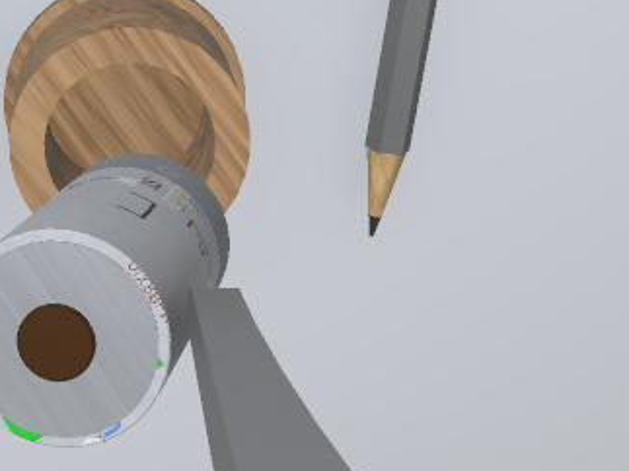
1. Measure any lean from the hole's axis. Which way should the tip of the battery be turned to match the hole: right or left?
Left

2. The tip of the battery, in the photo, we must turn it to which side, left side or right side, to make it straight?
left

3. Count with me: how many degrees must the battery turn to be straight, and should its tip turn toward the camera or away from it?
9 degrees, toward the camera.

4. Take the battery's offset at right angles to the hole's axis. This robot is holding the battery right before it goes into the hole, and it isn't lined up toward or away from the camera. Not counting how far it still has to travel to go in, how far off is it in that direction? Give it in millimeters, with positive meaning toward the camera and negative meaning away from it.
-3 mm

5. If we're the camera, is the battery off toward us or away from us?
away from us

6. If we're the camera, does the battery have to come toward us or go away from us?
toward us
